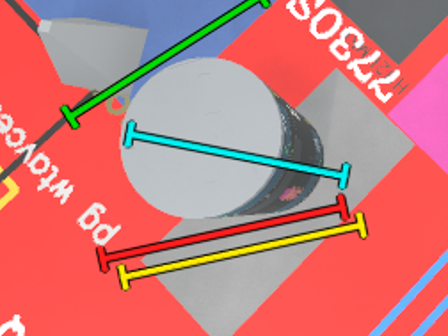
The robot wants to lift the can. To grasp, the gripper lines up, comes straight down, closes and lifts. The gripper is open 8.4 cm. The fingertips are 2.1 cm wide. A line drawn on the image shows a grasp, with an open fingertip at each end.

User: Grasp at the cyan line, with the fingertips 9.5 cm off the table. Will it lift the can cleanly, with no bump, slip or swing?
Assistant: Yes
